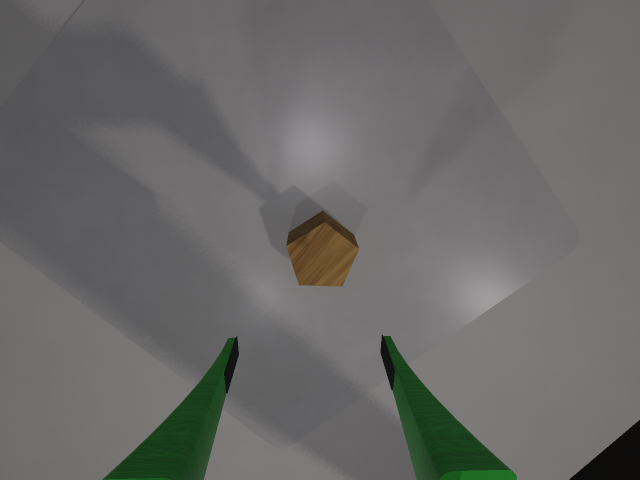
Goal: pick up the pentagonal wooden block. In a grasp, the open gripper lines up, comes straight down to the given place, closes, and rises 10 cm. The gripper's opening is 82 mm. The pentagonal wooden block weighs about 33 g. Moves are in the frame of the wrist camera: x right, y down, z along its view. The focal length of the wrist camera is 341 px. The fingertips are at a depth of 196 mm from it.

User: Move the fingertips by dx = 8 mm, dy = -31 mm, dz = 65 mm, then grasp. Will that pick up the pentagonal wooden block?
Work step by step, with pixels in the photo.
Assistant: Open fingertips: [269, 278] and [376, 278]
Their height above the table: 22 mm
Way in: clear.
The fingers overlap it by 8 mm from their tips.
Width at the pads: 36 mm
Once gripped, the pads press on it about 20° from head-on.
Weight: about 33 g
Center of mass: [321, 250], 20 mm horizontally from the middle of where it's gripped
The pads can hold that.
Answer: Yes
